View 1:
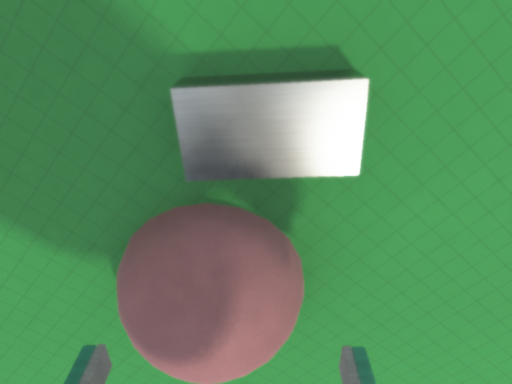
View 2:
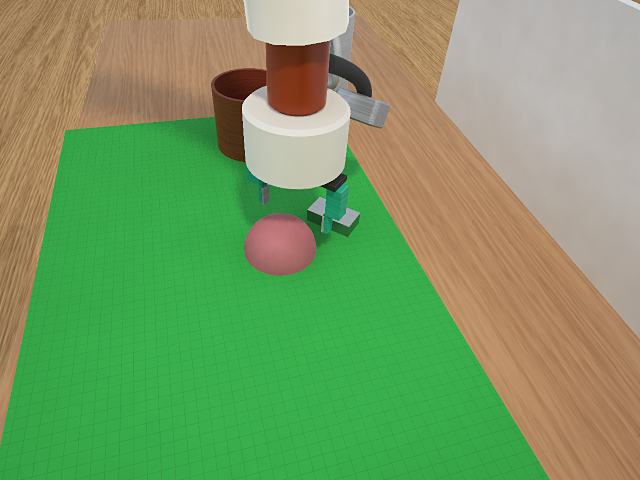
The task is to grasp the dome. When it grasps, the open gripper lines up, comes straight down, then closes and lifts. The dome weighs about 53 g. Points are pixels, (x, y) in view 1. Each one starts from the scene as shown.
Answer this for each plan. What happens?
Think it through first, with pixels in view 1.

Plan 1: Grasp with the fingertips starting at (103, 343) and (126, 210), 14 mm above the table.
Way in: clear.
The fingers overlap it by 5 mm from their tips.
They only catch its edge, so the first finger pushes it aside.
Answer: A finger catches its edge, and pushes it aside.

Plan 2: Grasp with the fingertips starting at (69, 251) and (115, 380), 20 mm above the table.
Way in: clear.
Between the pads: nothing. They close 5 mm to the side of it.
Answer: The fingers miss it, and close on air.
